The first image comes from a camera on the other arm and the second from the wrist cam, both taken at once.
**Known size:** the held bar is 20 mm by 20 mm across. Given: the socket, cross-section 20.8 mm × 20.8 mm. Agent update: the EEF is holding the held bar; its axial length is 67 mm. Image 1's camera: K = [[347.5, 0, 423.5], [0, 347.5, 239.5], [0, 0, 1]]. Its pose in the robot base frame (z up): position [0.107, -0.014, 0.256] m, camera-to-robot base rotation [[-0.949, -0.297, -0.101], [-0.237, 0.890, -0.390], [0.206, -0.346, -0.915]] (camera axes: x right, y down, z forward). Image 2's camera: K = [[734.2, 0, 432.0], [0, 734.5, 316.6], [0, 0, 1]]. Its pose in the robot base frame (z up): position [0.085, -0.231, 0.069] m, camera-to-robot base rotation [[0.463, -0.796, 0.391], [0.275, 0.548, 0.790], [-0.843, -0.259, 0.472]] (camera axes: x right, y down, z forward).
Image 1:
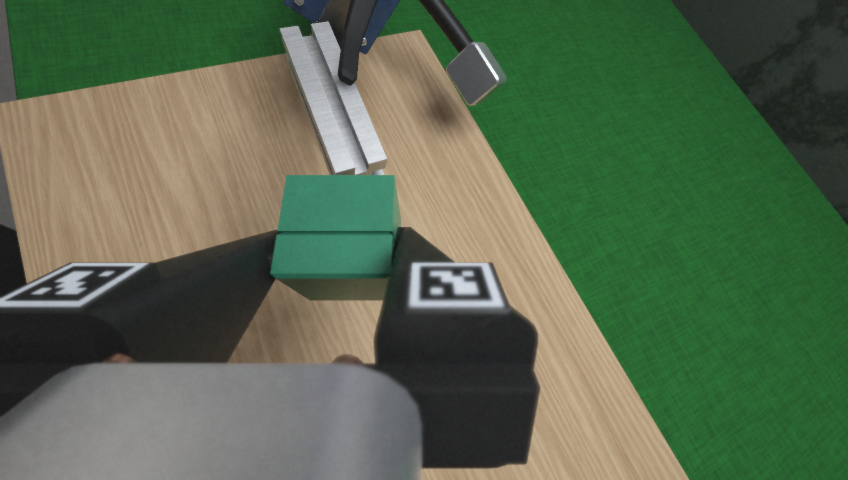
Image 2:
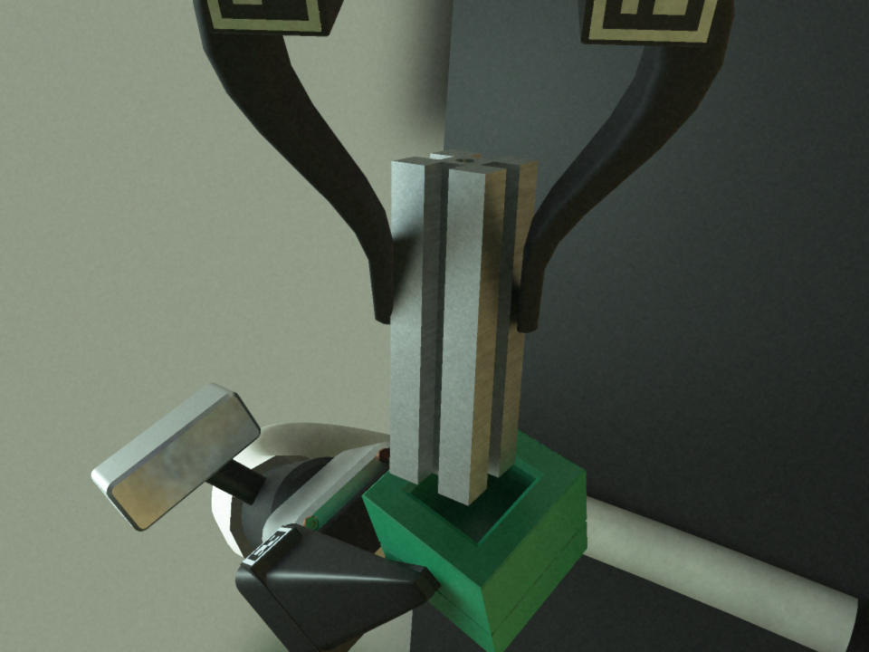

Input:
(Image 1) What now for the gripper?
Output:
Tilt the held bar's rear end 24° right and 3° farther from the camera, pivoting on its leading end. Twist it 11° clockwise, as seen from its rear end. Move the held bar 3.3 mm left and 1.8 mm farther from the camera. Then push it straight in.

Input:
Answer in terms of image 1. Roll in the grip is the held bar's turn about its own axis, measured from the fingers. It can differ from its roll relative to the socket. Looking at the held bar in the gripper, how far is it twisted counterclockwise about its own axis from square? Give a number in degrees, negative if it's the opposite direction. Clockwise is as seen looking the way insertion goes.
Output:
-28
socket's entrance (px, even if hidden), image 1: (351, 199)
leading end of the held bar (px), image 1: (361, 178)
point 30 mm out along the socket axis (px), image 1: (356, 135)
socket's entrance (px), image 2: (472, 482)
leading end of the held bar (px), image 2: (453, 467)
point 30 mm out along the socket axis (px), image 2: (455, 397)
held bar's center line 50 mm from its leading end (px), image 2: (462, 248)
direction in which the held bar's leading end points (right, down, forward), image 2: [-0.03, 0.93, 0.36]
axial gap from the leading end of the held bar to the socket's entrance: 9.0 mm
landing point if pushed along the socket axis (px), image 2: (458, 490)
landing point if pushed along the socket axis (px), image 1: (359, 198)

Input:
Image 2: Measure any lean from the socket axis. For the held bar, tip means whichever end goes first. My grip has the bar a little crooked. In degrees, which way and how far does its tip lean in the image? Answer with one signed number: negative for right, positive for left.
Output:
13°
